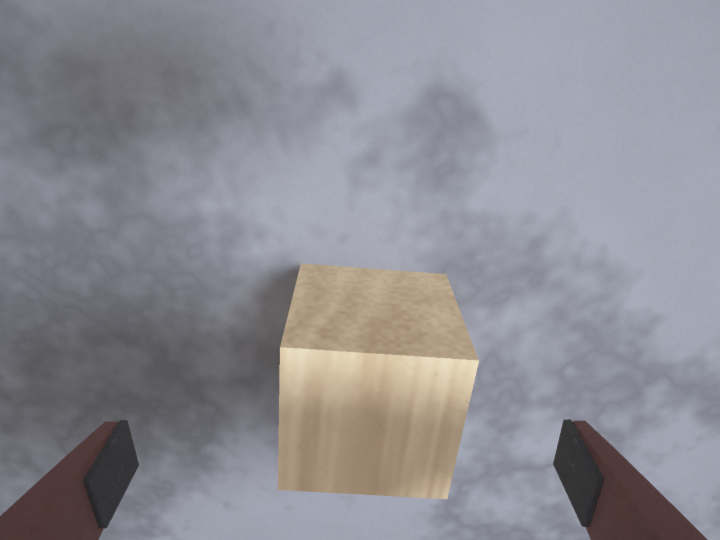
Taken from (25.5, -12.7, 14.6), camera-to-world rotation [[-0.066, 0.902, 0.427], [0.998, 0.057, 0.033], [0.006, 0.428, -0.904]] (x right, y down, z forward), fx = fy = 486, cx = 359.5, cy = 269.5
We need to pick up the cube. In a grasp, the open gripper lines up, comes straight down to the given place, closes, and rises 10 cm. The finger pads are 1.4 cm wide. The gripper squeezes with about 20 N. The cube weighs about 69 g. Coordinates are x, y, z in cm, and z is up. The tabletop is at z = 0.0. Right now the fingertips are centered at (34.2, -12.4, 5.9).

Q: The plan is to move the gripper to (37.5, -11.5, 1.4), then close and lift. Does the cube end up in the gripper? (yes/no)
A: yes

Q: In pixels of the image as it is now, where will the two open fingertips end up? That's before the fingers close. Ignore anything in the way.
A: (225, 418) and (513, 417)

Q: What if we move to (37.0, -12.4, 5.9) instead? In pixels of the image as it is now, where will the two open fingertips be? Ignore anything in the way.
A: (148, 523) and (531, 521)

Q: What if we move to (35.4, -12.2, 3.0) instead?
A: (185, 400) and (519, 399)
